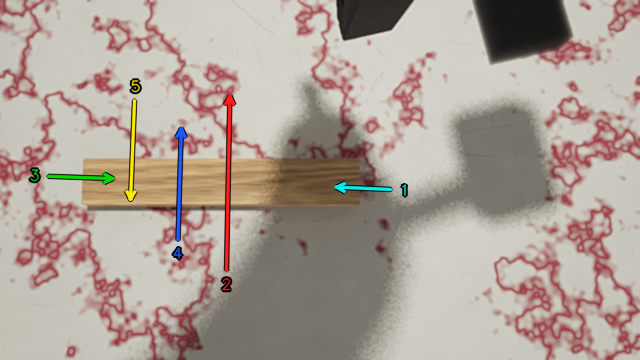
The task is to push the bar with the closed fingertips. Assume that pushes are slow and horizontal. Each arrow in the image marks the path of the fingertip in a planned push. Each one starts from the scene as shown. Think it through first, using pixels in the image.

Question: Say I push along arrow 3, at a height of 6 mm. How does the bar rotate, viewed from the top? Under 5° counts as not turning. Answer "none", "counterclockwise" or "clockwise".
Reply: Center of mass: (222, 182)
Path: (48, 176) to (112, 178)
The line of the push goes through the center of mass.
That leaves almost no lever to turn it.
Answer: none

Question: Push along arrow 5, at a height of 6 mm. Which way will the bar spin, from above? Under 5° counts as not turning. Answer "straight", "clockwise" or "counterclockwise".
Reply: Center of mass: (222, 182)
Path: (134, 100) to (130, 199)
Looking along the push, its line passes 49 mm right of the center of mass.
Pushing on the right turns it counterclockwise.
Answer: counterclockwise
